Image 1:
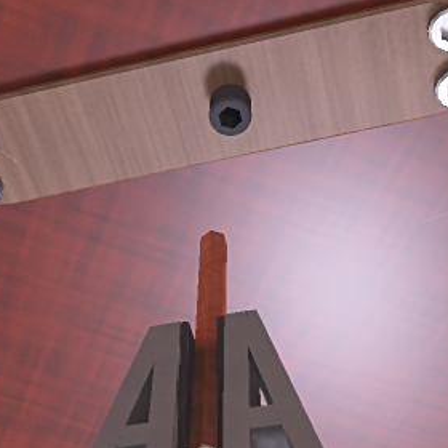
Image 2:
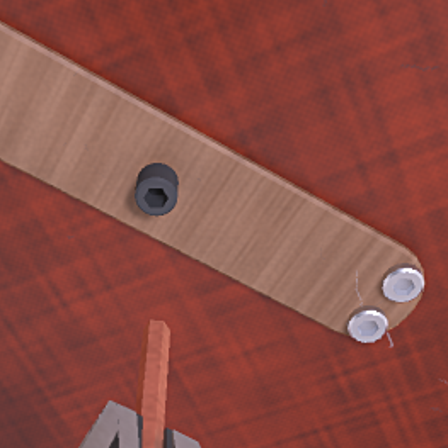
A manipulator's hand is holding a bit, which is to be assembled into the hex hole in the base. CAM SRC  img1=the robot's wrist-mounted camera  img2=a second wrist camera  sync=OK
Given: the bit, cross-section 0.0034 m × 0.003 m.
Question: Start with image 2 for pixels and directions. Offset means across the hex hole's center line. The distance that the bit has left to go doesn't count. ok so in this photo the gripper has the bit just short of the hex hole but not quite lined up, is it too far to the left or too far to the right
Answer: too far to the right
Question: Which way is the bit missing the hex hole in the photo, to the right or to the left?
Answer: It's missing it to the right.
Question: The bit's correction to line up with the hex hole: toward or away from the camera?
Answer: Toward
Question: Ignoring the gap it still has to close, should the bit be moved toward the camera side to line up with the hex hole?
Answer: Yes
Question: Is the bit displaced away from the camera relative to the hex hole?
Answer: Yes
